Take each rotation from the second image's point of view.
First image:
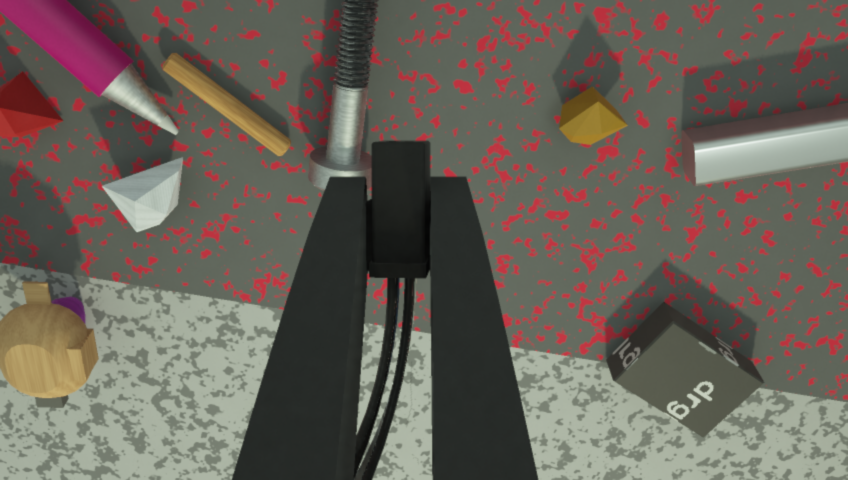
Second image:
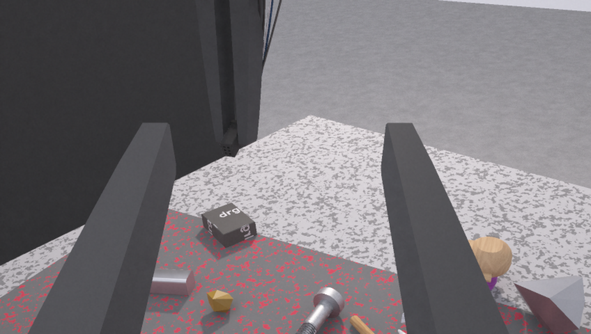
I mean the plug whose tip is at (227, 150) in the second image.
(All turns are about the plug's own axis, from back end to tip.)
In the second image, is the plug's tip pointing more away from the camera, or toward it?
Toward
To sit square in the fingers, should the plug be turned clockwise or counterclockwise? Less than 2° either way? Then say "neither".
Counterclockwise
